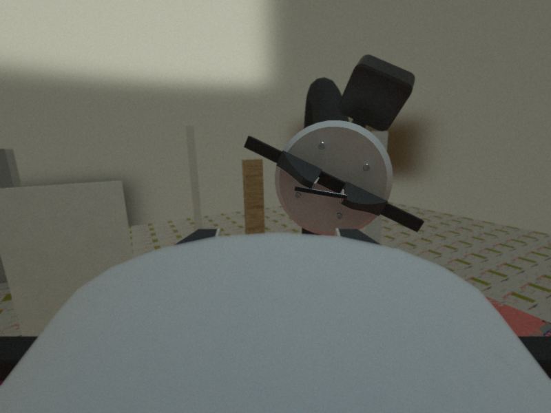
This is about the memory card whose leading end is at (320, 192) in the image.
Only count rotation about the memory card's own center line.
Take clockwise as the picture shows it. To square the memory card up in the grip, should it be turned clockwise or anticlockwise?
clockwise
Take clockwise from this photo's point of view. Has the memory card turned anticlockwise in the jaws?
yes
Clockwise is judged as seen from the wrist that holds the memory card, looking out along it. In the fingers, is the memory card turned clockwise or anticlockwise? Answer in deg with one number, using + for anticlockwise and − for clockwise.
-16.7
